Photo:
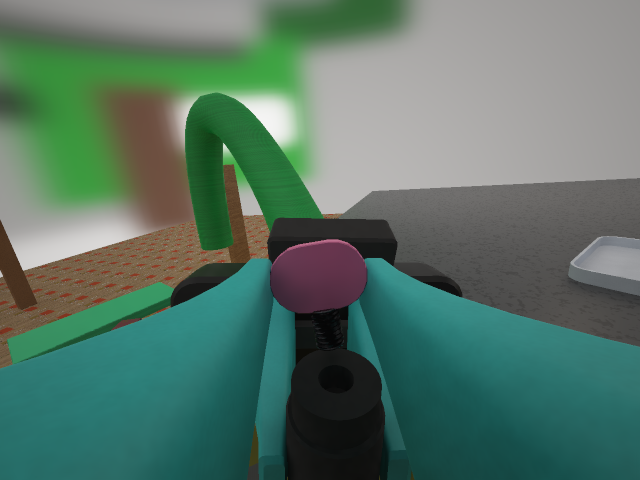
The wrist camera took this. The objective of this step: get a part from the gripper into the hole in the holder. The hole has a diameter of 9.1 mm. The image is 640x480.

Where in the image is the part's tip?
[330, 343]

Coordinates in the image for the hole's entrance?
[336, 378]

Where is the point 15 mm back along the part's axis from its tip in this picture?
[321, 291]

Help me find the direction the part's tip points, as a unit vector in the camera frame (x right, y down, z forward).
[0.17, 0.98, 0.10]

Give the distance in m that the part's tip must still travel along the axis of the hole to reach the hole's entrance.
0.0043 m

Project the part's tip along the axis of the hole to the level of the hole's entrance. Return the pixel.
[330, 356]

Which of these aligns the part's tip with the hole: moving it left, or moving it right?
right

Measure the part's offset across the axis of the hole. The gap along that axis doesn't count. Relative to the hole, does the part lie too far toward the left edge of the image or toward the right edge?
It lies too far toward the left edge.

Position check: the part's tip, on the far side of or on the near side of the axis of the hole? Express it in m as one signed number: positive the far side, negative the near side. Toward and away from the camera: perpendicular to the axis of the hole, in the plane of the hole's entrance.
0.0075

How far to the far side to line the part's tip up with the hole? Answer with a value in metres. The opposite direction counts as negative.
-0.0075

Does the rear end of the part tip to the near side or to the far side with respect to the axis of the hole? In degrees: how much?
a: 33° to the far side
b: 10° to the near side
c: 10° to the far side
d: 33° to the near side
c
